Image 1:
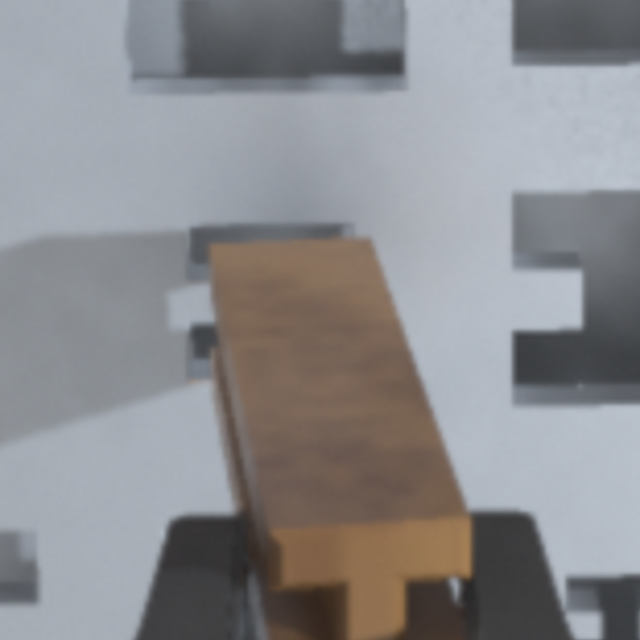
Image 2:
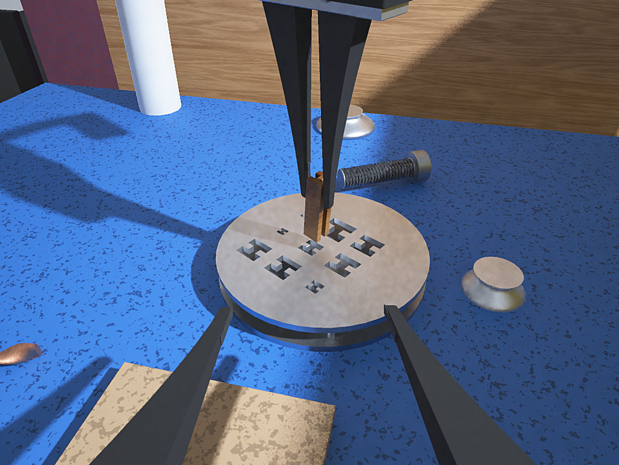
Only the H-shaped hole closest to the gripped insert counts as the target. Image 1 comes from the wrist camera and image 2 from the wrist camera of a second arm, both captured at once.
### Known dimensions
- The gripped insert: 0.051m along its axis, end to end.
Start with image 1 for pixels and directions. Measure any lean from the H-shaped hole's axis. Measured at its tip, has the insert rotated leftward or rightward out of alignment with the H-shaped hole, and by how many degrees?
Leftward, 7°
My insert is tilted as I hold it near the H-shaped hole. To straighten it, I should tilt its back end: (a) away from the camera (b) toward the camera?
b
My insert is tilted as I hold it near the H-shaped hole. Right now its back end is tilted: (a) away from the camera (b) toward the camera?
a
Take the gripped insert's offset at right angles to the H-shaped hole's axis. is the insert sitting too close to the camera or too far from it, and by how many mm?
too close to the camera, 3.2 mm
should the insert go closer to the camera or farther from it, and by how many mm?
farther from the camera, 3.2 mm
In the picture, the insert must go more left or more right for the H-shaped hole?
More left
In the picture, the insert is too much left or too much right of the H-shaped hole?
Too much right
